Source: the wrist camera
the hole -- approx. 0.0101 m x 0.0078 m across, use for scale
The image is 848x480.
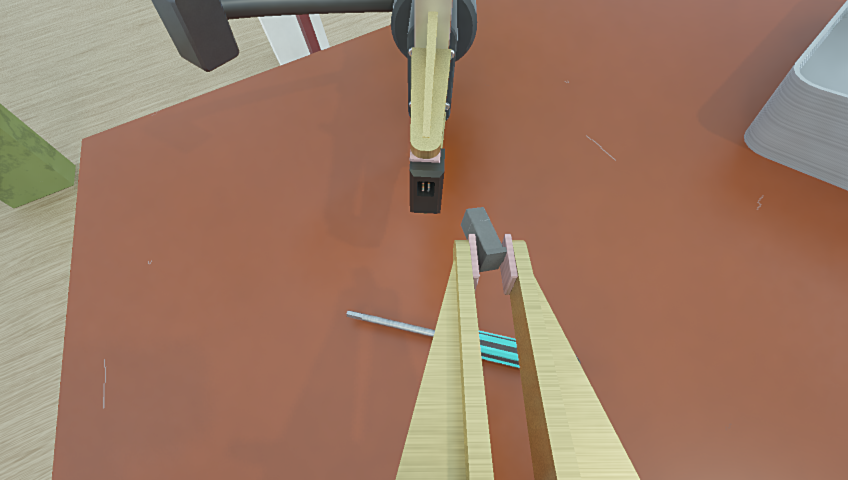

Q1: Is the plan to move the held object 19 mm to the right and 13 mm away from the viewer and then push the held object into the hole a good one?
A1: No. That move goes the wrong way. Tilt the held object's back end 18° to the left, pivoting on its tip. Roll it 8° anticlockwise, as seen from its back end. Shift the held object 19 mm to the left and 13 mm away from the viewer. Then push it straight in.
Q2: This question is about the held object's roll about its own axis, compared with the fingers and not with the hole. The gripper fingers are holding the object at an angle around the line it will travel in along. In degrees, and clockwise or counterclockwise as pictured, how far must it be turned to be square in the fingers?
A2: 8 degrees, counterclockwise
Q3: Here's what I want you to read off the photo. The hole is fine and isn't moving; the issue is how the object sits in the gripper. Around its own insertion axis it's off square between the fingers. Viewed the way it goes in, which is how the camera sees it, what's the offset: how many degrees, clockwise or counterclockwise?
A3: 8 degrees clockwise
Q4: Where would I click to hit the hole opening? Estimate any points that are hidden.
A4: (425, 189)
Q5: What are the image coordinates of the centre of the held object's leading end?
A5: (471, 215)
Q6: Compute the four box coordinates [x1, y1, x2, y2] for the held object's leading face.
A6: [459, 206, 484, 225]
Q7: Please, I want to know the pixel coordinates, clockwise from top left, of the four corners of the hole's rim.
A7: (417, 181), (435, 182), (433, 196), (416, 196)
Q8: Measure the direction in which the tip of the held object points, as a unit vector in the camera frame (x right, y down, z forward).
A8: [-0.27, -0.79, 0.55]
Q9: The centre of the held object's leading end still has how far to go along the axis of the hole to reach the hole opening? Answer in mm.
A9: 25 mm
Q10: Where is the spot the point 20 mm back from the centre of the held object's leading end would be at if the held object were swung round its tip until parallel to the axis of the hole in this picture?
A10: (473, 261)
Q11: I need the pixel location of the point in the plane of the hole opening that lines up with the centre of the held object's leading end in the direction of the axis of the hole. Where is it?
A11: (470, 168)
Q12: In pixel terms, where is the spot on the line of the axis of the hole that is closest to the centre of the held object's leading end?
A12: (423, 234)
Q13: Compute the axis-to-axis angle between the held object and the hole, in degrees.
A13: 18°
